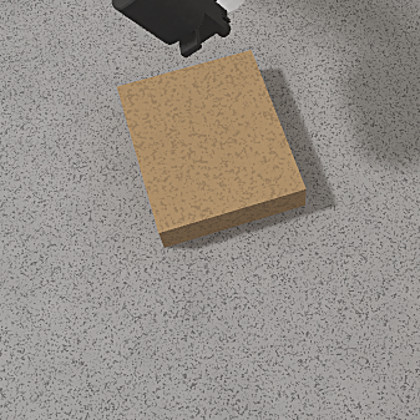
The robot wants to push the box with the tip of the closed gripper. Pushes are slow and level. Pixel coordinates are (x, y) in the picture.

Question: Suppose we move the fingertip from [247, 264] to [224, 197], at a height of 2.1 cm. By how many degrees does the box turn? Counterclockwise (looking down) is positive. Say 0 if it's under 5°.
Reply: 0
